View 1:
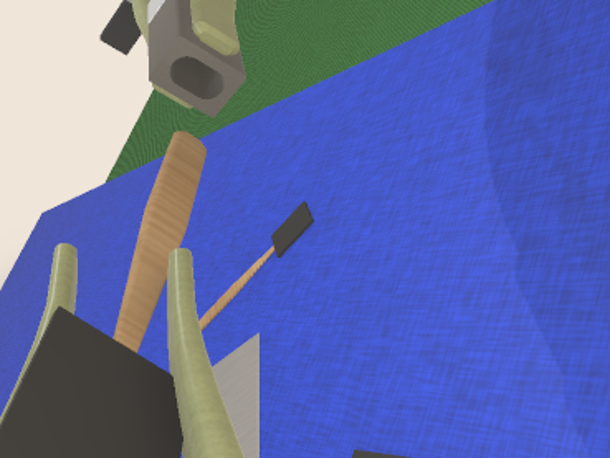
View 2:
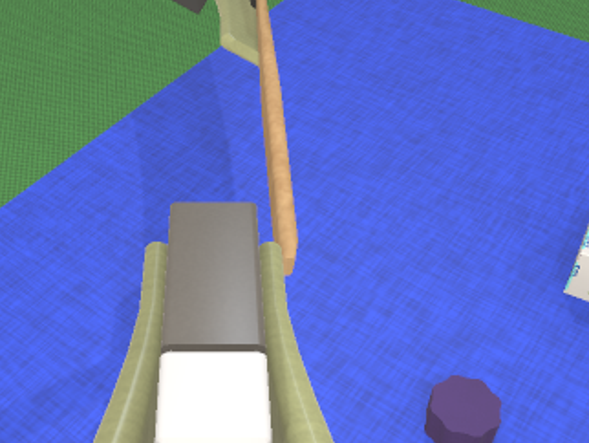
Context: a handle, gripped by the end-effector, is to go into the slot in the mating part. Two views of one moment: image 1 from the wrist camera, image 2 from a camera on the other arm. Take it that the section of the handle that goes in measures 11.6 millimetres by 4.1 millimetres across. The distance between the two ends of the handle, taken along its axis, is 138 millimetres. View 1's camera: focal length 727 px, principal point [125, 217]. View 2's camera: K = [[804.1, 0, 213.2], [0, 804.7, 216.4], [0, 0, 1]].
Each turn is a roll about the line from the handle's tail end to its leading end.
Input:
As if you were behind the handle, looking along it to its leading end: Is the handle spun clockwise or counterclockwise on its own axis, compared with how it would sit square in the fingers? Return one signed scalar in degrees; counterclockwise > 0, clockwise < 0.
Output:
-29
